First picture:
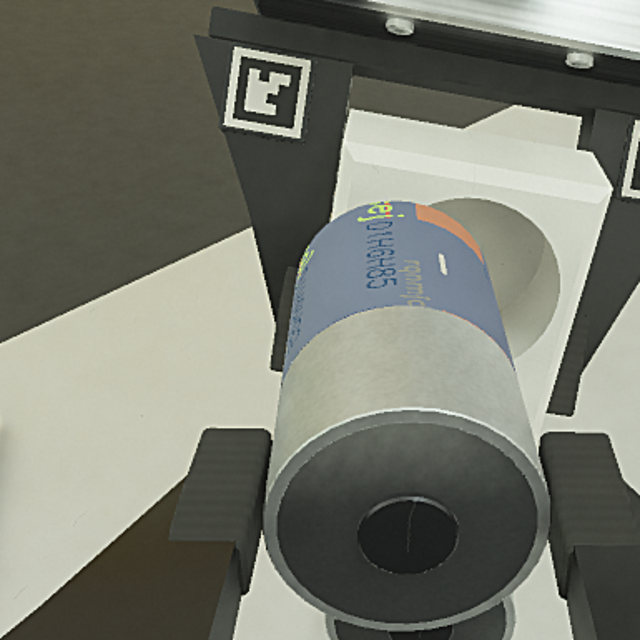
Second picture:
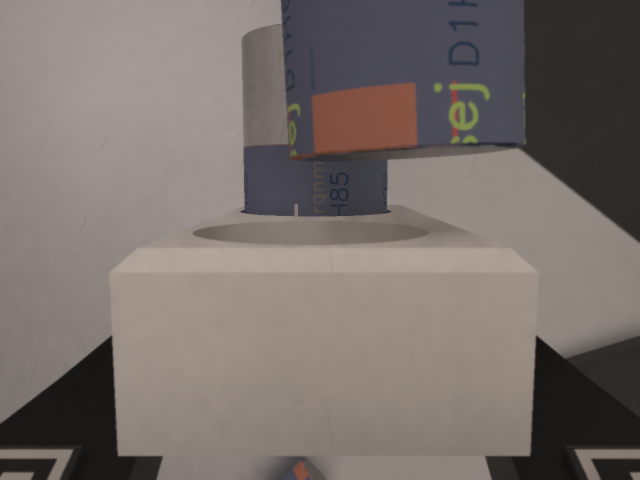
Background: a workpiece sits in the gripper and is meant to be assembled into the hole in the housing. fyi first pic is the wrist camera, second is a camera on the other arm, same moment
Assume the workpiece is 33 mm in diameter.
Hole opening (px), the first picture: [464, 290]
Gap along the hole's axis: 11.1 mm
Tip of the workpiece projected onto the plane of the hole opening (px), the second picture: [402, 232]
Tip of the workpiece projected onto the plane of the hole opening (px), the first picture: [394, 266]
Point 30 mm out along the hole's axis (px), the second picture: [310, 23]
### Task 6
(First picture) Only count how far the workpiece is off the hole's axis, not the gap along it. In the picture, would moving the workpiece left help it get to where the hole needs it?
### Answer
No
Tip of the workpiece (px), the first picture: [393, 292]
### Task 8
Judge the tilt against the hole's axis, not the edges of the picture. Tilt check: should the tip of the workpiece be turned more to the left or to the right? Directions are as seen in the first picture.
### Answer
right
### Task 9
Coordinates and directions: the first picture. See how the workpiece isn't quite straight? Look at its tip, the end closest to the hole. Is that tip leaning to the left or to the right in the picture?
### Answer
Left
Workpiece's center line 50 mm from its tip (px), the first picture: [404, 471]
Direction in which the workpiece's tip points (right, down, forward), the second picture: [0.05, 0.99, 0.11]
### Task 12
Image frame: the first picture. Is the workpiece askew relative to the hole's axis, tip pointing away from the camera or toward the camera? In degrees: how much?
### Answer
Toward, 1°
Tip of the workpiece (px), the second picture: [403, 155]
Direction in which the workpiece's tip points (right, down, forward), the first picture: [-0.04, -0.53, 0.85]
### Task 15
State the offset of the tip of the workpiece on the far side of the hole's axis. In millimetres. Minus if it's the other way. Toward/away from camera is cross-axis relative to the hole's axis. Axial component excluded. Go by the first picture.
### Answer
-5.2
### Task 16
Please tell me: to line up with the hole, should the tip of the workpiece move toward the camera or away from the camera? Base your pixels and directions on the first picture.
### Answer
Away
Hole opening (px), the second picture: [311, 230]
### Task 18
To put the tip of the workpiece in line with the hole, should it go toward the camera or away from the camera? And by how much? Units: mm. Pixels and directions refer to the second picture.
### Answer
Away, 1.6 mm
